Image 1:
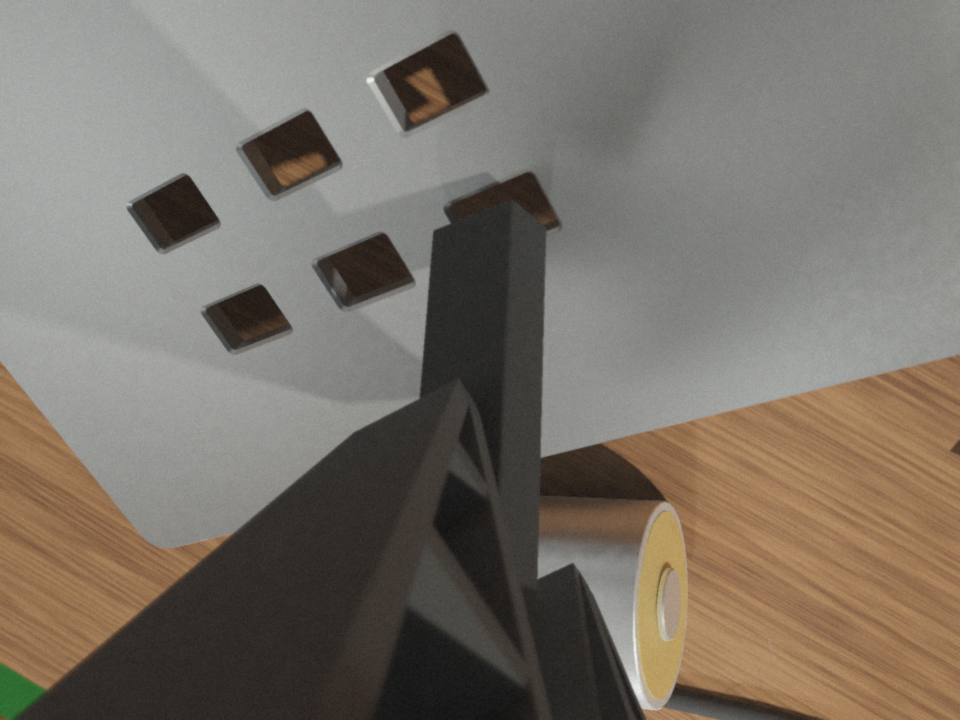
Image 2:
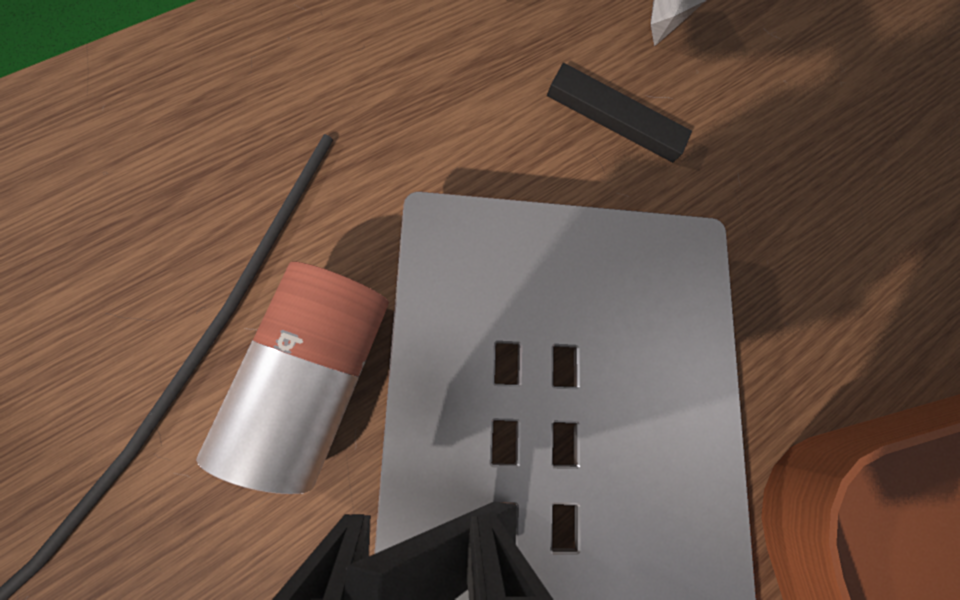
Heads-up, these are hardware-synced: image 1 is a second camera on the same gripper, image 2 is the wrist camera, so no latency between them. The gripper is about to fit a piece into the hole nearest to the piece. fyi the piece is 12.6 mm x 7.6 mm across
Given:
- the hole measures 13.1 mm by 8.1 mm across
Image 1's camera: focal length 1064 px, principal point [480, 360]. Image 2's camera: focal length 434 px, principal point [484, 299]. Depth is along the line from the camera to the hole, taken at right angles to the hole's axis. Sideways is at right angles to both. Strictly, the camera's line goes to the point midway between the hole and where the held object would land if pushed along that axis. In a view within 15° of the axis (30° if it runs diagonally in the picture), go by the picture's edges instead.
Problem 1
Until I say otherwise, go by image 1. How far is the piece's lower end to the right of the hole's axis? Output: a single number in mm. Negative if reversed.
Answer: -0.5
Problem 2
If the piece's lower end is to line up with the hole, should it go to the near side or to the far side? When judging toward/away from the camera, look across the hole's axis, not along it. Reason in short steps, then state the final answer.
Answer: Image 1: tip at [489, 228], hole at [501, 217]
Image 2: tip at [504, 526], hole at [502, 528]
Let g be the gap along the axis, d the offset away from image 1's camera, and s the offset to the right in image 1
s ≈ -0.5 mm
In image 1 it looks 2.0 mm out along the axis: 0.55 g + 0.84 d = 2.0
In image 2 it looks -0.2 mm out along the axis: 0.32 g - 0.95 d - 0.07 s = -0.2
Solving: g = 2.2 mm, d = 1.0 mm
So: near side
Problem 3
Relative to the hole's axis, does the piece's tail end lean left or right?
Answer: right
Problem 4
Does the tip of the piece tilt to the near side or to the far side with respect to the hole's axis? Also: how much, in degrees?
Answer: near side, 17°
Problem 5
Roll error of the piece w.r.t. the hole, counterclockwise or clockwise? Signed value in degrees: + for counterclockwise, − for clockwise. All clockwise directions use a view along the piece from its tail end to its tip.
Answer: 0
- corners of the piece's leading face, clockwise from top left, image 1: [431, 229], [512, 197], [547, 227], [468, 256]
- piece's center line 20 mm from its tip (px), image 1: [481, 370]
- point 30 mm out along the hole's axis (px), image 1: [408, 343]
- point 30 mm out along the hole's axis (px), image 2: [524, 569]
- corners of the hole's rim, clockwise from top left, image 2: [490, 503], [517, 504], [516, 552], [488, 552]
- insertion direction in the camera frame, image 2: [-0.12, 0.20, 0.97]
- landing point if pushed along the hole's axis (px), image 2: [503, 524]
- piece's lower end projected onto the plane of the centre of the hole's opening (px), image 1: [495, 220]
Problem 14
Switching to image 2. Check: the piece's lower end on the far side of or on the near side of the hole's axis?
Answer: near side
